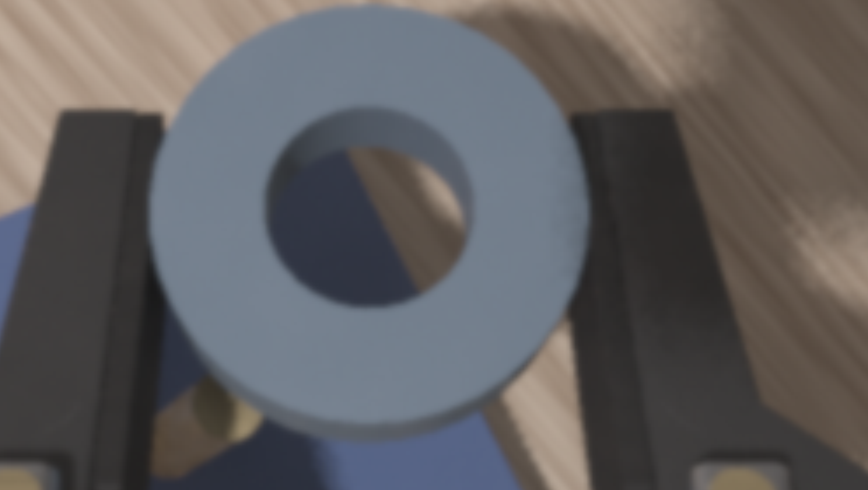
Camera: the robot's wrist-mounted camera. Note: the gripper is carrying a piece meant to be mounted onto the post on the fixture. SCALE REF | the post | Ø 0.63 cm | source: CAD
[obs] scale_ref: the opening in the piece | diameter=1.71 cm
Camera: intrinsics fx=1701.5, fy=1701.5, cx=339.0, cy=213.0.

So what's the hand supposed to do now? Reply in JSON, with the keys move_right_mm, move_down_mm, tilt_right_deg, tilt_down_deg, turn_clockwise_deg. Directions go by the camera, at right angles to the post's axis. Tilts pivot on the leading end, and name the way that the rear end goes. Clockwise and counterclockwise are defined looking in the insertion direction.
{"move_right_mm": -10.4, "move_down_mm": 13.6, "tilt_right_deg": 16, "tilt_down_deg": 1, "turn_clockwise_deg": 0}
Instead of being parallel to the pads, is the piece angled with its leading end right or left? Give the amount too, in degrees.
0.0 degrees
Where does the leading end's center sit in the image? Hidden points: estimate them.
(367, 239)
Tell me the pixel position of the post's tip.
(228, 404)
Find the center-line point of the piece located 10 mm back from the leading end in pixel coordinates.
(369, 206)
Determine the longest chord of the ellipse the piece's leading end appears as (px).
408 px
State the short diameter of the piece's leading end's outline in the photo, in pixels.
391 px
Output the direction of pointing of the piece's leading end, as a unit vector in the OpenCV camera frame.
[0.00, 0.28, 0.96]
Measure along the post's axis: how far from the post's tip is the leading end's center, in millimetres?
7.5 mm
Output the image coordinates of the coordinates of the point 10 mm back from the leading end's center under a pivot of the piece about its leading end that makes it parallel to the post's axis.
(403, 209)
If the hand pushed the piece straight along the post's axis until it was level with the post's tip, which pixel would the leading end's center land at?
(342, 259)
